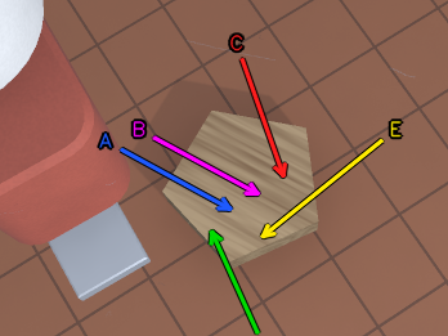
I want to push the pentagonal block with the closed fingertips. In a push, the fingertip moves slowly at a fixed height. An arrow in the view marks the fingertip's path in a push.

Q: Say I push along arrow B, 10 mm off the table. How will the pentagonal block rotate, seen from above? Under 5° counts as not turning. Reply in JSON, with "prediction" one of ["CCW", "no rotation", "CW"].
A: {"prediction": "no rotation"}
